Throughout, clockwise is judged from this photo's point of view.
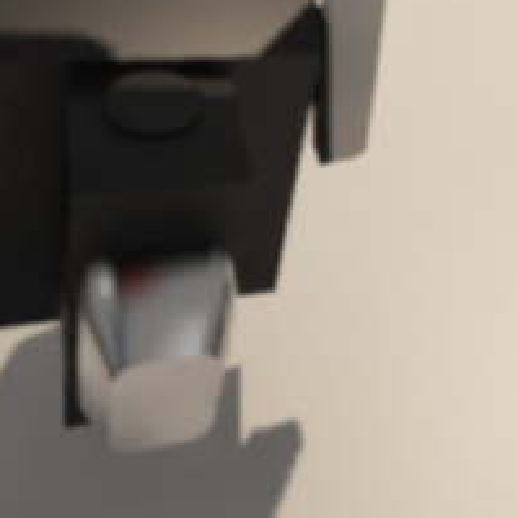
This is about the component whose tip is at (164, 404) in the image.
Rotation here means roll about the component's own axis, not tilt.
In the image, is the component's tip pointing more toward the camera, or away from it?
Toward
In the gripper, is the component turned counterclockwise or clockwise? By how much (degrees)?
Clockwise, 8°
